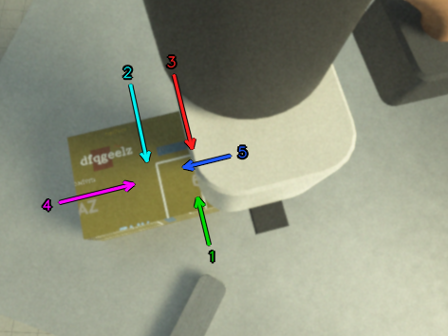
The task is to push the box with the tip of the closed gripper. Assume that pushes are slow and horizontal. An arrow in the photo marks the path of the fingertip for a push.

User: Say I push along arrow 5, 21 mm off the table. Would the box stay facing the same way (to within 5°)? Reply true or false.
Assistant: true
